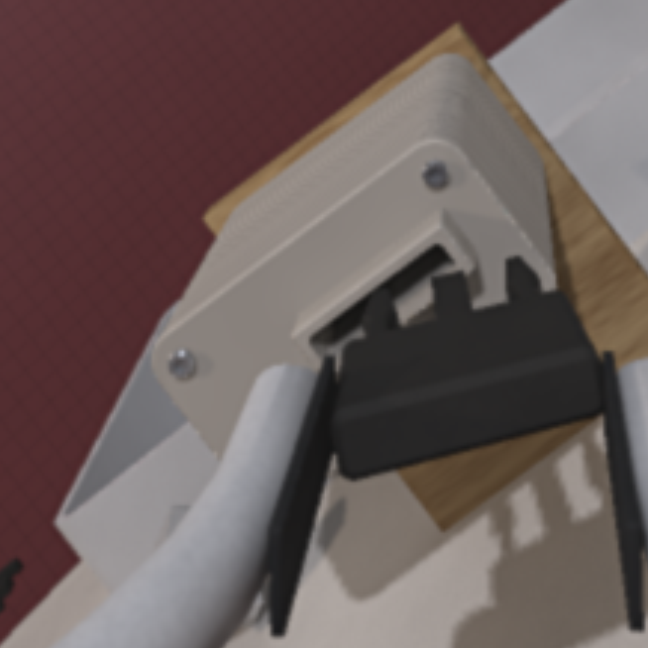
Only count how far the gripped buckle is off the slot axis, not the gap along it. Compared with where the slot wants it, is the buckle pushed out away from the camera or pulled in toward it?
Pulled in
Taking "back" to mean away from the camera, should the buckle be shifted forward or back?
back
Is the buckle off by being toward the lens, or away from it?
Toward the lens, 10.5 mm.
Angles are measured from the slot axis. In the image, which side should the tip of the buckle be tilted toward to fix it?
Right
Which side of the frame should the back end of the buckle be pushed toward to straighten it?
Left
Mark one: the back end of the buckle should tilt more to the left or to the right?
left
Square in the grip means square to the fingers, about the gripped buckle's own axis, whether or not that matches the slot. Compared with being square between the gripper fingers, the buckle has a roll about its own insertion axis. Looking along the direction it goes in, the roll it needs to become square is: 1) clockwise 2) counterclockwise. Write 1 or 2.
1
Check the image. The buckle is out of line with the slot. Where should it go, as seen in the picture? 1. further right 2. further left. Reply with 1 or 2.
2
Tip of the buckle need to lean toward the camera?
Yes
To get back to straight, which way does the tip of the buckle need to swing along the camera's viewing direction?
Toward the camera
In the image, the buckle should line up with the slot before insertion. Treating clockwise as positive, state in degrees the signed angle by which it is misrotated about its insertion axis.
+26°
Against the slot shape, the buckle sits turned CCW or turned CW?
CW
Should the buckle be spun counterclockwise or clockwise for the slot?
Counterclockwise
